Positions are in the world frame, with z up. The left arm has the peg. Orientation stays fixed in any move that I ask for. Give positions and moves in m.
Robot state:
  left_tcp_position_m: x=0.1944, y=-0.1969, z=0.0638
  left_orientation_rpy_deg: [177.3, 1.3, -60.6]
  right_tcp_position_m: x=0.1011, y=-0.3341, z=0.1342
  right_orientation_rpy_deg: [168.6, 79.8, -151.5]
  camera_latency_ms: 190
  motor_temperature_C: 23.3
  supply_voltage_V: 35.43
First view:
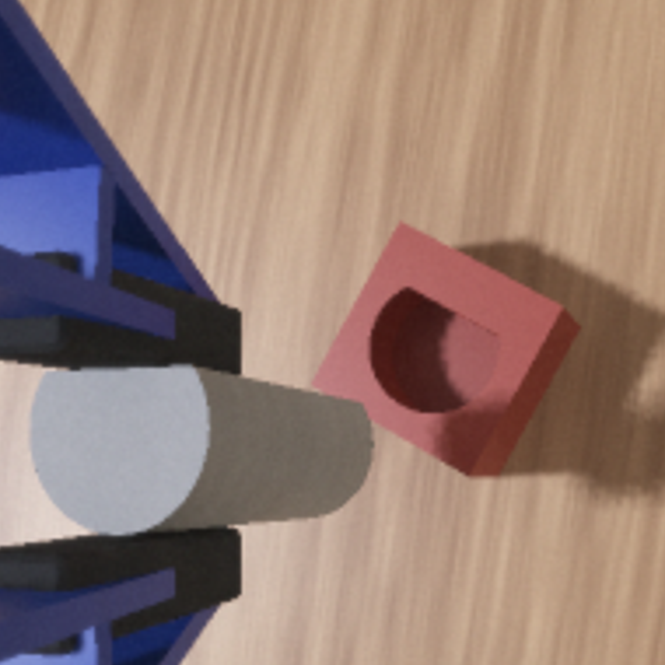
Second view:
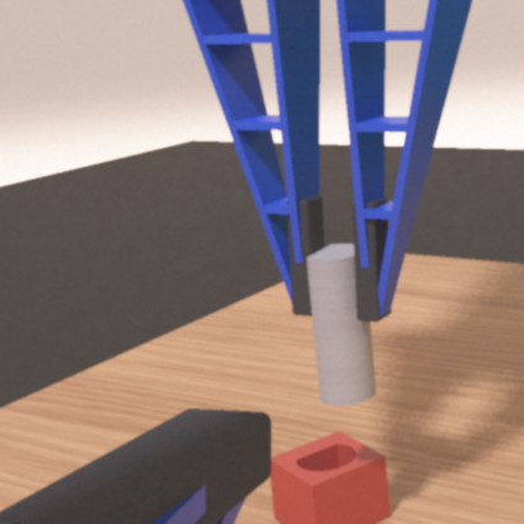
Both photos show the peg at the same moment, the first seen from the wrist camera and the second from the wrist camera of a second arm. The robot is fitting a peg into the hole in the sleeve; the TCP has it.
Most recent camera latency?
190 ms

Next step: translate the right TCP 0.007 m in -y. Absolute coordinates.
x=0.1011, y=-0.3411, z=0.1342
